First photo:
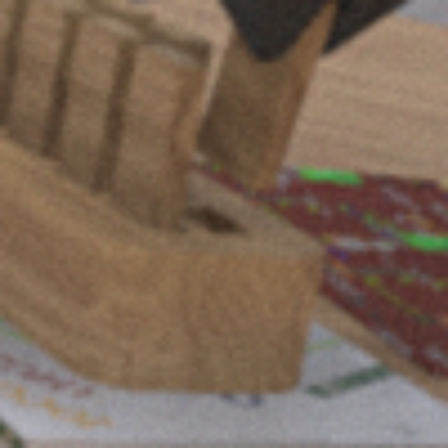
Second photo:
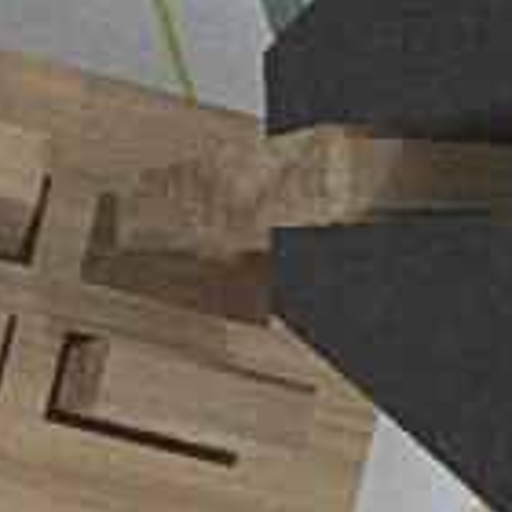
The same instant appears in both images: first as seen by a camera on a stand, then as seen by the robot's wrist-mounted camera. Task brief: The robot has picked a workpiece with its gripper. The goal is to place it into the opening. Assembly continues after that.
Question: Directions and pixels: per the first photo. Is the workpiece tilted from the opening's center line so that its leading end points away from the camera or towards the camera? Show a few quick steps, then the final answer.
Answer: If it were straight, the workpiece would be seen about 78° from end-on
It's seen about 66° from end-on
Its back end leans 78 - 66 = 12° towards the camera, so its leading end points away from the camera
Answer: Away
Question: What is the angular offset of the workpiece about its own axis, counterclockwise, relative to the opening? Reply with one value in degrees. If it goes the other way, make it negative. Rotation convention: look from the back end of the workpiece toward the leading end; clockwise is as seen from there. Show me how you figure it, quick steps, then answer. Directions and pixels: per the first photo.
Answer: Across its leading end, its midline runs from (207, 152) to (257, 191)
Matched to the opening, that would run from (215, 151) to (248, 191)
So it's rolled about 16° counterclockwise
Answer: +16
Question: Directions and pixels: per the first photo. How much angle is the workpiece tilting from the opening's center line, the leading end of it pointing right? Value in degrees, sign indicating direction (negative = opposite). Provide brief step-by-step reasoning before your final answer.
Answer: Leading end at (231, 171)
10 mm back along its center line: (248, 120)
If it were straight, that would be at (242, 115)
The difference has a component of 7.5 px right
At about 5.95 px/mm, that's 7.5 / 5.95 = 1.3 mm
Its back end leans asin(1.3 / 10) = 7° that way, so its leading end points left
Answer: -7
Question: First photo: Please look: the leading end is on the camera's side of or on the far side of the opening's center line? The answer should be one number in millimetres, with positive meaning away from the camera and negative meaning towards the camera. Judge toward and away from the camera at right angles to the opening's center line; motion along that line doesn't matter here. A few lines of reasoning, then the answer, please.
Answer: Leading end at (231, 171), opening at (211, 219)
Gap along the axis ≈ 8.5 mm
Pushed straight in, it lands at (223, 218)
Its miss has a component of 3.1 px away from the camera
Scale that way ≈ 1.35 px/mm
Offset = 3.1 / 1.35 = 2.3 mm
Answer: +2.3
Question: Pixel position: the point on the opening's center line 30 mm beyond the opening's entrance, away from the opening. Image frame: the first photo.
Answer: (242, 49)
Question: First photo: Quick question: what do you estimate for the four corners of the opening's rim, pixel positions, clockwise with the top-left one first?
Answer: (165, 204), (208, 205), (258, 235), (214, 234)
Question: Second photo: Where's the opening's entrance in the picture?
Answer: (185, 260)
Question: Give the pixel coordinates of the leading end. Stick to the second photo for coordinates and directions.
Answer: (197, 215)
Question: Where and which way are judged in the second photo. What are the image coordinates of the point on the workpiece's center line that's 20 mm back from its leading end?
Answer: (312, 196)
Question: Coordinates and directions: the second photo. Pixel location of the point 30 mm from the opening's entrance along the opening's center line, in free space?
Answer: (258, 216)
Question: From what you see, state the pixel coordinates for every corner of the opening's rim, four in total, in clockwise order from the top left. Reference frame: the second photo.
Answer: (100, 190), (288, 240), (268, 330), (77, 280)
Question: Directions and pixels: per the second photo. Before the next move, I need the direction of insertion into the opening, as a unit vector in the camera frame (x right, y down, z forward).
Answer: [0.00, 0.05, 1.00]
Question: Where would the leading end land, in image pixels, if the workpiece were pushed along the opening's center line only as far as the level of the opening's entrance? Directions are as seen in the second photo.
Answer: (181, 227)
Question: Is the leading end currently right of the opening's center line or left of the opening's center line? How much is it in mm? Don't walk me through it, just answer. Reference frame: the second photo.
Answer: 0.3 mm left
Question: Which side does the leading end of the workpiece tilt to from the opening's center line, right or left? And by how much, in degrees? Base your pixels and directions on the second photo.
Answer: 14° left
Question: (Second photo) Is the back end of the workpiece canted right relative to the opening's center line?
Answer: Yes
